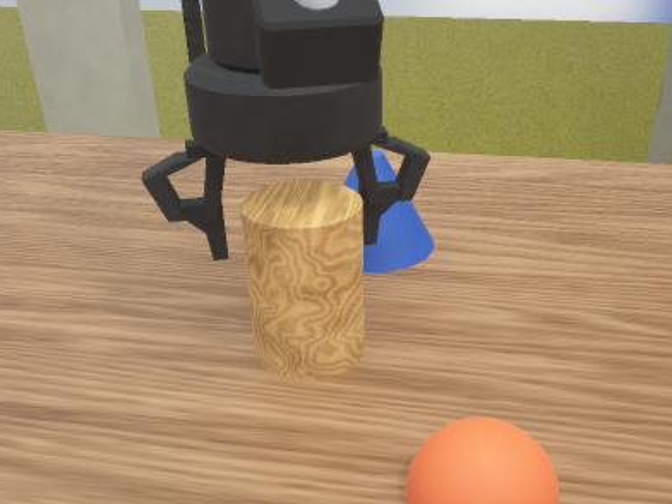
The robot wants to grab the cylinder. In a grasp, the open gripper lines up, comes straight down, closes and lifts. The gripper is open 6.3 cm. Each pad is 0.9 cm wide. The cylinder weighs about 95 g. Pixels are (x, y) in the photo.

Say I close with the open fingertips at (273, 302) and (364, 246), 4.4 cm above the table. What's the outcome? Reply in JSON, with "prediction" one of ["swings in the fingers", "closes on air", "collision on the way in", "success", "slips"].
{"prediction": "success"}
